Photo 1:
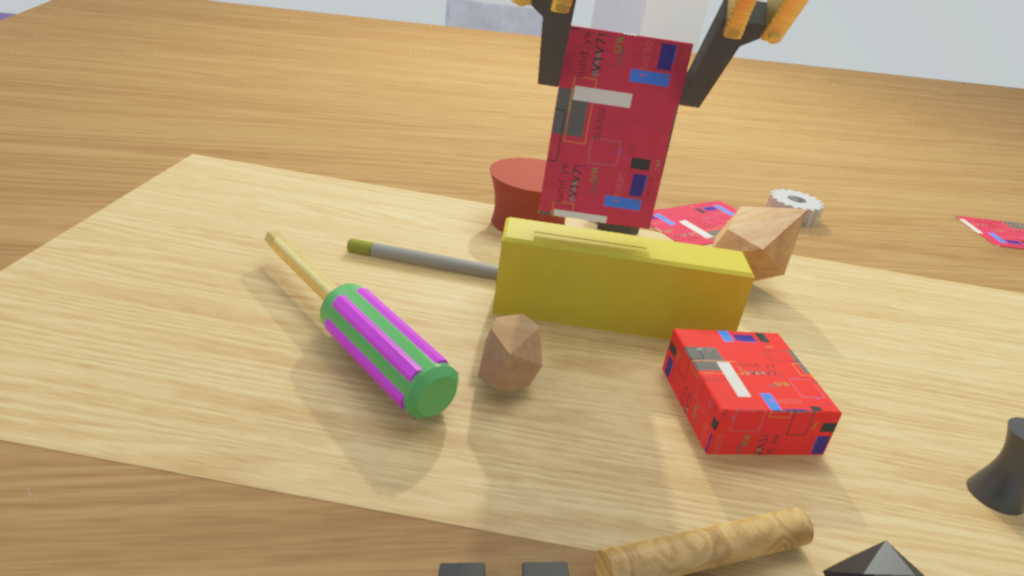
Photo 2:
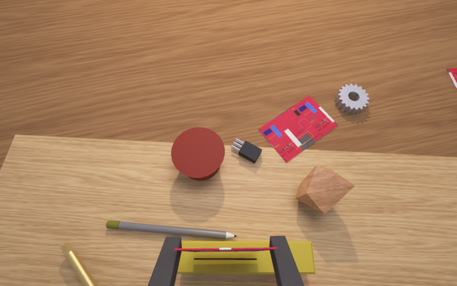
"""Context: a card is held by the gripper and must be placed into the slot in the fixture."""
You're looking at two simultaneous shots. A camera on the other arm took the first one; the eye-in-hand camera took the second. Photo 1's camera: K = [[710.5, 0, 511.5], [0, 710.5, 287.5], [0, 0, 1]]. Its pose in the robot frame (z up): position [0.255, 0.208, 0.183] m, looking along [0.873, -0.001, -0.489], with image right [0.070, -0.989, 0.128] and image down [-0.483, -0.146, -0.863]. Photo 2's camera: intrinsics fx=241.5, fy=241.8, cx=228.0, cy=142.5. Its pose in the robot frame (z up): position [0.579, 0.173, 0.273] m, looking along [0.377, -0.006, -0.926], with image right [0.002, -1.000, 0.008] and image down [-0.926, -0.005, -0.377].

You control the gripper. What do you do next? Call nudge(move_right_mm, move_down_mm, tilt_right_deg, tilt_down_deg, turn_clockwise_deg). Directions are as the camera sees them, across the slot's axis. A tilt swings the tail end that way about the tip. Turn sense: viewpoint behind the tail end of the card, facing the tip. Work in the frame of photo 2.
nudge(-0.4, 6.5, 0, 3, 1)
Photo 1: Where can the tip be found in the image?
(593, 221)
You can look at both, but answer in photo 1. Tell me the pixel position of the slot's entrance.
(590, 240)
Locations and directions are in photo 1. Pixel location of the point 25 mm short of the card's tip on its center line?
(603, 171)
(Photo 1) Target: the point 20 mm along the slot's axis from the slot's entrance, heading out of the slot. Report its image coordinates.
(598, 201)
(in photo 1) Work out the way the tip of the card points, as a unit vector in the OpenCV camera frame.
[-0.13, 0.88, 0.45]
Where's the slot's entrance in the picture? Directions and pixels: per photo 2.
(225, 259)
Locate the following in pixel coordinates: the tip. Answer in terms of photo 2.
(225, 251)
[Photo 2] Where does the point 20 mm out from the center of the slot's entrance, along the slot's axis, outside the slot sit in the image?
(225, 260)
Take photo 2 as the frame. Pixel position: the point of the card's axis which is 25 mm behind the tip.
(225, 250)
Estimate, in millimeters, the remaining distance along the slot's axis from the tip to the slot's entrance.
7.2 mm
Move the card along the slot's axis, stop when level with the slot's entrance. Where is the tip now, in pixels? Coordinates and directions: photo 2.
(225, 250)
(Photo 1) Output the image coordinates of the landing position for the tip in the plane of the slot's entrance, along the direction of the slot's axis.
(590, 234)
